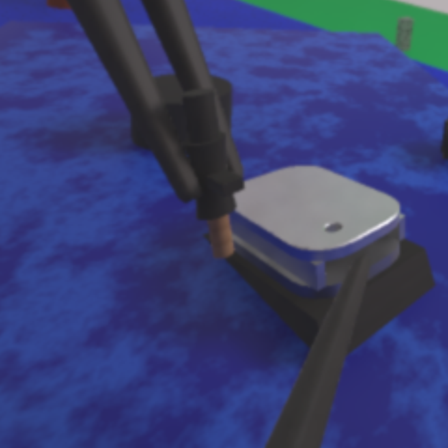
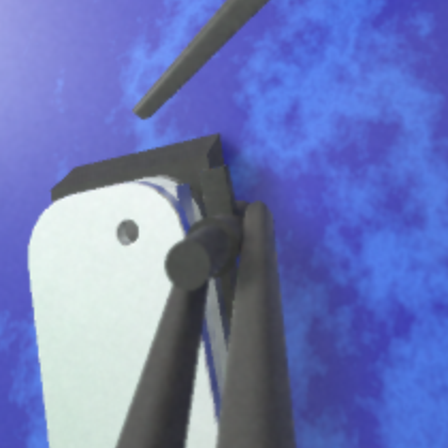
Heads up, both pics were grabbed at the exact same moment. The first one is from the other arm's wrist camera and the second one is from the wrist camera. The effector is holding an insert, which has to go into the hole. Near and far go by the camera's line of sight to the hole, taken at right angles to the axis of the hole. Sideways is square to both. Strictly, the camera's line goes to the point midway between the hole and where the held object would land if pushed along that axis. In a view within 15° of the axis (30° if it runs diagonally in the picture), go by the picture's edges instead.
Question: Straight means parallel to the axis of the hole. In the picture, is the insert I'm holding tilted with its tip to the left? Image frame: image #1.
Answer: No
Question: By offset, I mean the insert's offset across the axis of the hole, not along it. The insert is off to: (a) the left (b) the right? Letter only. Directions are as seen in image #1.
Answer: a
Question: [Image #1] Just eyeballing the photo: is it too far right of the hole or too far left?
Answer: It's too far left.
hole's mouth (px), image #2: [127, 232]
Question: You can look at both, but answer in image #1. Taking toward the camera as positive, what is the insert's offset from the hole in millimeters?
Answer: 16 mm
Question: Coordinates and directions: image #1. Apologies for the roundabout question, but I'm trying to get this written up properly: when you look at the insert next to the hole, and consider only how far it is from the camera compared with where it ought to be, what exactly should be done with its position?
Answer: Move it farther from the camera
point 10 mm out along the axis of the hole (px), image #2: [105, 240]
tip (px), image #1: [223, 253]
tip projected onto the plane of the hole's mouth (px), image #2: [264, 210]
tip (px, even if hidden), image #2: [255, 215]
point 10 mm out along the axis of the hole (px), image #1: [332, 199]
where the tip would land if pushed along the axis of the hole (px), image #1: [225, 277]
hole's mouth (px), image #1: [333, 227]
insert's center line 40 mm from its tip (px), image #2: [198, 256]
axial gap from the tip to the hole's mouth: 7 mm
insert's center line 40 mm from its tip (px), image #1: [200, 113]
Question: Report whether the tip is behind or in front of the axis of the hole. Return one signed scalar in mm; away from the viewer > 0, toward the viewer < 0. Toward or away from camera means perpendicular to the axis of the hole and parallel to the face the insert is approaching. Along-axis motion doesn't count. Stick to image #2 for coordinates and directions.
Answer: -34
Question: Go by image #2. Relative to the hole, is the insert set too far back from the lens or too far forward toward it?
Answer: Too far forward toward the lens, 34 mm.
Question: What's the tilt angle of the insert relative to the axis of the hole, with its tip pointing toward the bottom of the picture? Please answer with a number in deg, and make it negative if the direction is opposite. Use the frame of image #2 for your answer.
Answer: -2.1
